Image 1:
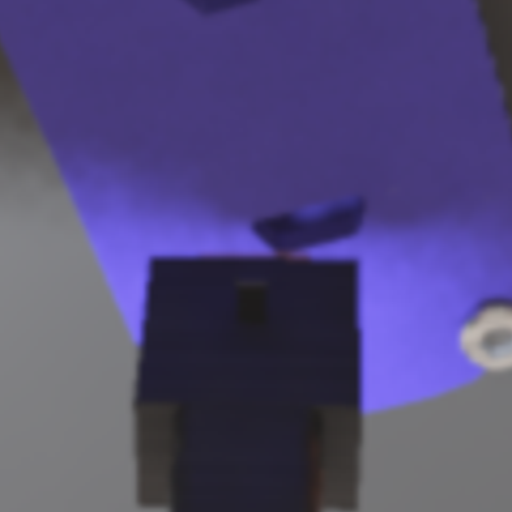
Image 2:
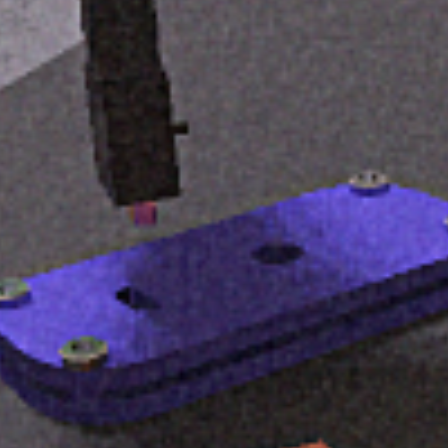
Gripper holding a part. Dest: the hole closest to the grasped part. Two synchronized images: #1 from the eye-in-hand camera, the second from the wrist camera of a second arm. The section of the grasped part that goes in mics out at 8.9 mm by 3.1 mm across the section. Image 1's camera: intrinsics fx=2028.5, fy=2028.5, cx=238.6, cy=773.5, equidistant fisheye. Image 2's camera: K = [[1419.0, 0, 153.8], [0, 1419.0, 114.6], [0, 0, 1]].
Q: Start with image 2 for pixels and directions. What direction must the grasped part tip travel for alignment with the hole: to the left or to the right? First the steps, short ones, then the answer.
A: Leading end at [141, 218], hole at [135, 299]
Gap along the axis ≈ 10.4 mm
Pushed straight in, it lands at [147, 283]
Its miss has a component of 14.0 px to the right
Scale that way ≈ 6.83 px/mm
Offset = 14.0 / 6.83 = 2.0 mm
Answer: left

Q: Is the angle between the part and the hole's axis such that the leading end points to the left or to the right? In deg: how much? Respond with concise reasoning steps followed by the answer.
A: Leading end at [141, 218]
30 mm back along its center line: [118, 18]
If it were straight, that would be at [122, 19]
The difference has a component of 3.3 px to the left
At about 7.15 px/mm, that's 3.3 / 7.15 = 0.5 mm
Its tail end leans asin(0.5 / 30) = 1° that way, so its leading end points to the right
Answer: right, 1°

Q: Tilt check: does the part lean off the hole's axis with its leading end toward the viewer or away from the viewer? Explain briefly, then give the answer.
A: If it were straight, the part would be seen about 69° from end-on
It's seen about 70° from end-on
Its tail end leans 70 - 69 = 1° away from the viewer, so its leading end points toward the viewer
Answer: toward

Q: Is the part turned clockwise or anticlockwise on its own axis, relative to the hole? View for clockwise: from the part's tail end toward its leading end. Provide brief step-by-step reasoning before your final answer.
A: Across its leading end, its midline runs from [130, 220] to [151, 217]
Matched to the hole, that would run from [132, 221] to [150, 216]
So it's rolled about 18° clockwise
Answer: clockwise

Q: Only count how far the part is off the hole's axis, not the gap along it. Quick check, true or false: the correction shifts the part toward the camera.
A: True

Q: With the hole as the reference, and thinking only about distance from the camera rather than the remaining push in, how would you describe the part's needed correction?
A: Closer to the camera
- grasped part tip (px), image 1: [255, 269]
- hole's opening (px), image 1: [312, 227]
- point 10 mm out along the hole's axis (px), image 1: [315, 296]
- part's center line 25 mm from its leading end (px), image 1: [247, 481]
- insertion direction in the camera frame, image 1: [0.00, -0.75, 0.66]
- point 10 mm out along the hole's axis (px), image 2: [128, 235]
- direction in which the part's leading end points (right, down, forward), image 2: [0.10, 0.96, 0.27]
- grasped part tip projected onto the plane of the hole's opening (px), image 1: [254, 197]

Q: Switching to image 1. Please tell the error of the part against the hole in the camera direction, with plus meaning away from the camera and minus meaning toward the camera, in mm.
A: -3.0 mm

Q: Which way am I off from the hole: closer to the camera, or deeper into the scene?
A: Closer to the camera.
